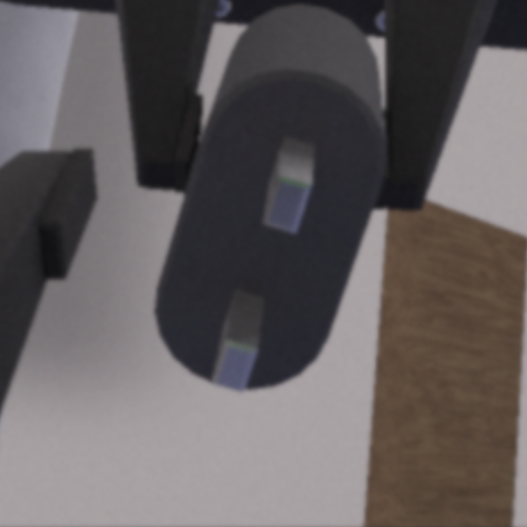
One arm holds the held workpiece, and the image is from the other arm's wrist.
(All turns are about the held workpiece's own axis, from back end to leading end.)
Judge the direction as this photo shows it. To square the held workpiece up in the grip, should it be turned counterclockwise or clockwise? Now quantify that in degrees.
counterclockwise, 13°

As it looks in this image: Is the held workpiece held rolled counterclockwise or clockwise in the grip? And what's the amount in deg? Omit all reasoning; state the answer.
clockwise, 13°
